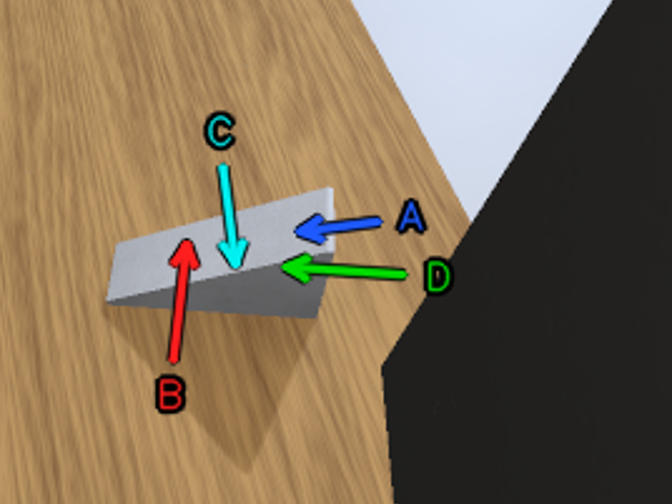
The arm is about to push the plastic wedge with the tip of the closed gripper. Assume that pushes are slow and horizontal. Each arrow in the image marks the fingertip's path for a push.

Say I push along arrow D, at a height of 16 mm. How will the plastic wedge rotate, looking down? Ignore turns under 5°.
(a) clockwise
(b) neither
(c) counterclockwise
b
